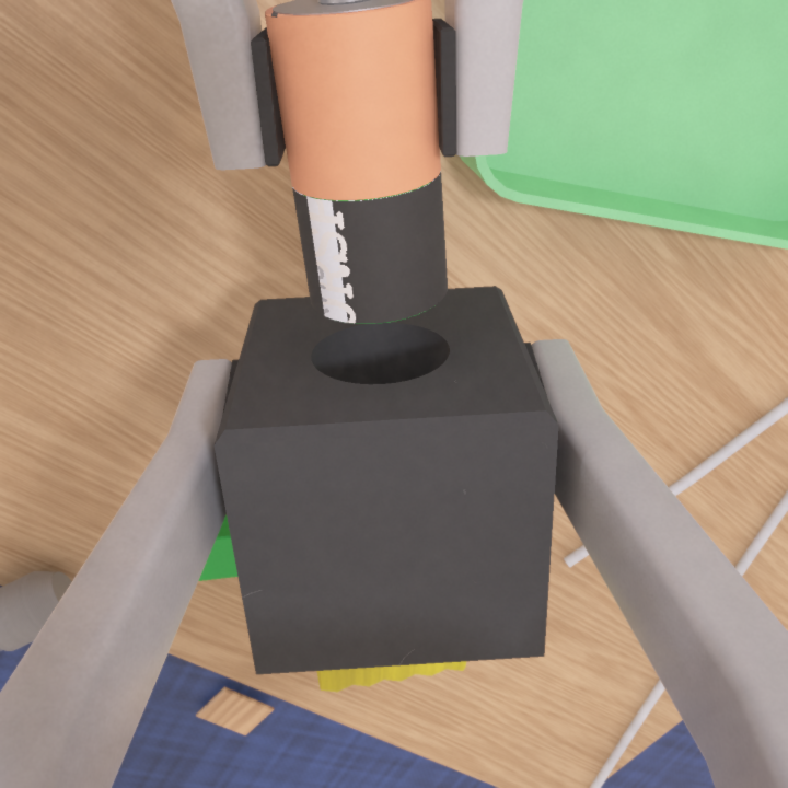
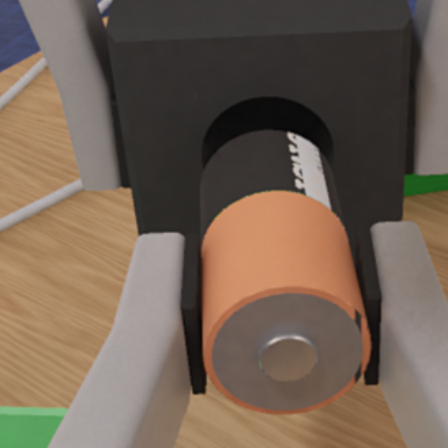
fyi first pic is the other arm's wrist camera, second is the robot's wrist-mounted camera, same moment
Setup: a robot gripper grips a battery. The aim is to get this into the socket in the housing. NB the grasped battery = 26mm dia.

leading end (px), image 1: (379, 293)
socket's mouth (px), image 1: (380, 351)
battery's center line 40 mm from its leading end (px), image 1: (354, 68)
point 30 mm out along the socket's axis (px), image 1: (371, 199)
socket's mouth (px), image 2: (268, 155)
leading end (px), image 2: (267, 189)
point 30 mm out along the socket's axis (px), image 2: (271, 244)
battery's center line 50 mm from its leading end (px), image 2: (287, 354)
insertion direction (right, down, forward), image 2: [-0.05, -0.63, 0.77]
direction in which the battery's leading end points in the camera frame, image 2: [-0.09, -0.58, 0.81]
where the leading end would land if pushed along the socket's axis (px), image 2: (266, 155)
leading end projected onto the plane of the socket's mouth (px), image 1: (382, 351)
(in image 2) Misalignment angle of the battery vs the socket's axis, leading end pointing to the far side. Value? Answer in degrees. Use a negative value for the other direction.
3.4
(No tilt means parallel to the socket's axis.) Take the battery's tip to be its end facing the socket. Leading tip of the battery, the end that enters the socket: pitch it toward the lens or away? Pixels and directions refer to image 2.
Toward the lens
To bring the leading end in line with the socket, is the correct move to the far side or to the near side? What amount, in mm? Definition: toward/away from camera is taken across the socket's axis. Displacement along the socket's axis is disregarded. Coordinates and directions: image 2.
0 mm
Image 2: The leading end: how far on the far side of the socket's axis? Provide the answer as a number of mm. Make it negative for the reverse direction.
0
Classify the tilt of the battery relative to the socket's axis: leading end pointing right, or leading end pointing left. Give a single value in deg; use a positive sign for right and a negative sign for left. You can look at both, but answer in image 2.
-2.5
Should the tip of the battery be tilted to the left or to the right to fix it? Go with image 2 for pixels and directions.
The tip should be tilted to the right.
